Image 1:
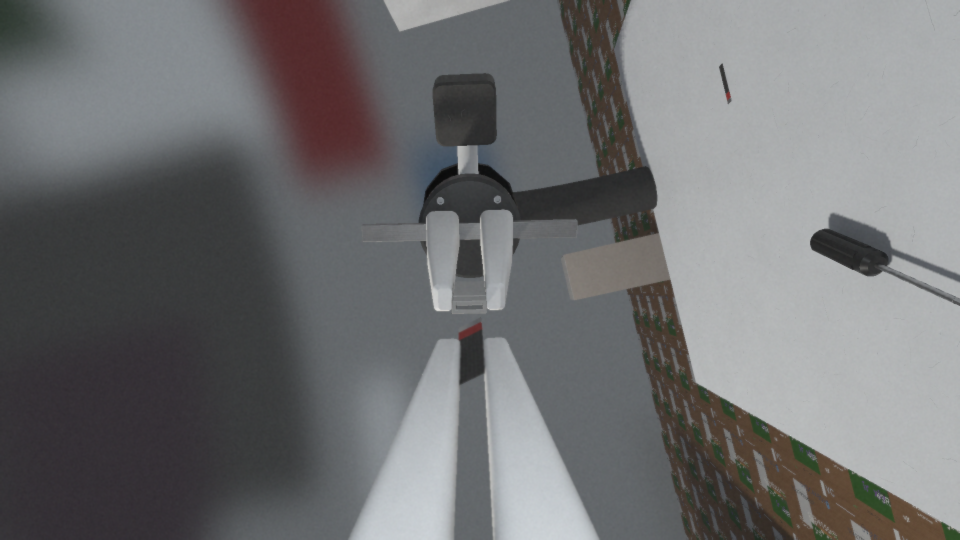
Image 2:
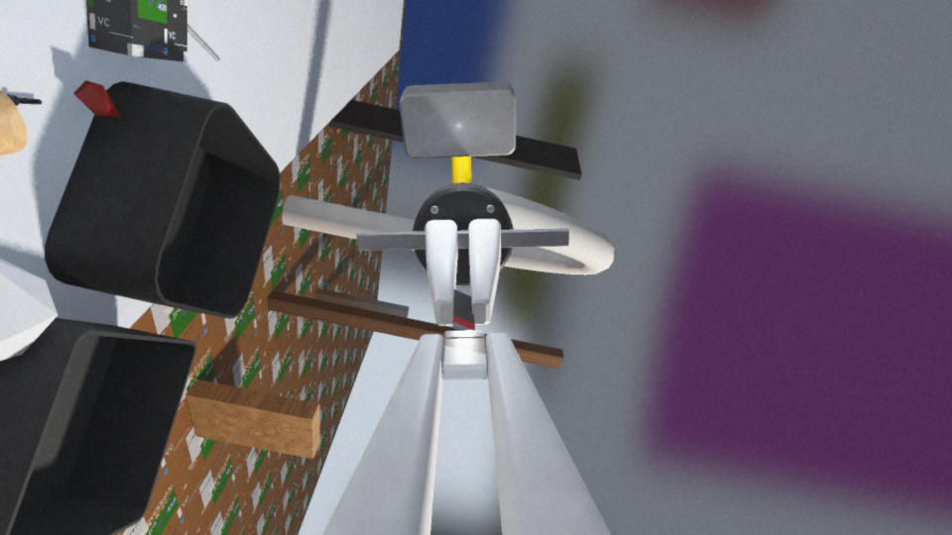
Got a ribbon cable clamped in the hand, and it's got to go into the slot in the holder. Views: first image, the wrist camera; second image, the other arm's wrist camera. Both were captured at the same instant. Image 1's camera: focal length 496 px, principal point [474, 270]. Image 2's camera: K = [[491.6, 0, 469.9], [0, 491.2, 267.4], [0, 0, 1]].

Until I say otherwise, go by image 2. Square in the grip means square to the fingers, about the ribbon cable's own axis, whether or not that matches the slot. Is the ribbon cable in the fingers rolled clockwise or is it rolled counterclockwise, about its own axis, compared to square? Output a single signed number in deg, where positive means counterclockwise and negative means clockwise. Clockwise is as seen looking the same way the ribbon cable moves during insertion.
26
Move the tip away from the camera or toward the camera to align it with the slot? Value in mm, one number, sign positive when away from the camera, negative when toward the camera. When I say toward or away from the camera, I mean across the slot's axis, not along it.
-2
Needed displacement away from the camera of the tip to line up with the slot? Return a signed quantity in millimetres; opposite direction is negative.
-2
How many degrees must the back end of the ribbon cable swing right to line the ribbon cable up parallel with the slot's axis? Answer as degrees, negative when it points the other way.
1
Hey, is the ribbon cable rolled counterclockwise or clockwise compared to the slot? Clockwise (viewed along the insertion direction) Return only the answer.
counterclockwise
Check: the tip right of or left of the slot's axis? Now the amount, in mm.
0 mm
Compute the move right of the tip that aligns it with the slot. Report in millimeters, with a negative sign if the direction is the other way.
0
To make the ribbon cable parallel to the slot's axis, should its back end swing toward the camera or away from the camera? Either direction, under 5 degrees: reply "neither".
neither
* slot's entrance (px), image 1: [469, 307]
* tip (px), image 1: [470, 323]
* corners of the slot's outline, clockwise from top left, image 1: [455, 305], [482, 305], [482, 309], [456, 309]
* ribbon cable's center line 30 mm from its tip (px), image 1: [471, 364]
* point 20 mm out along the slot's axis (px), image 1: [469, 330]
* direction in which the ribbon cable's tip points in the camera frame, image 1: [-0.02, -0.28, 0.96]
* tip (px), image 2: [464, 332]
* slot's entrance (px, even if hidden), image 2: [464, 337]
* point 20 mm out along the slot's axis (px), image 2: [464, 313]
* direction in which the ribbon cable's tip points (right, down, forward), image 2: [0.02, 0.29, -0.96]
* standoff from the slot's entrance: 9 mm
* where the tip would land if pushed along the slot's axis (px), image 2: [464, 343]
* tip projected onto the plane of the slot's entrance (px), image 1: [470, 313]
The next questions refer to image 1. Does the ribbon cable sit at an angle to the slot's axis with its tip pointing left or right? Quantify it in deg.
left, 1 degree
